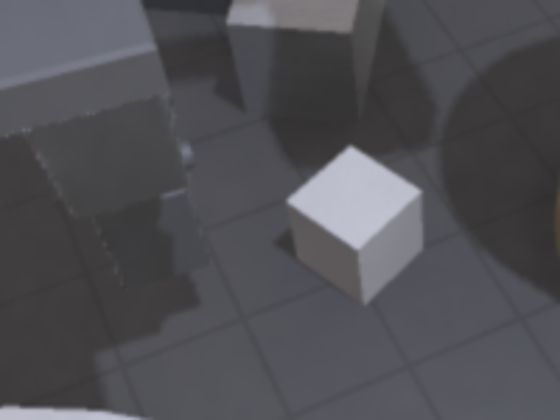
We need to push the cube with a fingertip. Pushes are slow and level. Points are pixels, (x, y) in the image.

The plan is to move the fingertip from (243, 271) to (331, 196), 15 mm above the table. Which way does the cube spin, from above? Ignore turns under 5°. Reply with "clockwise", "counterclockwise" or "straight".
clockwise
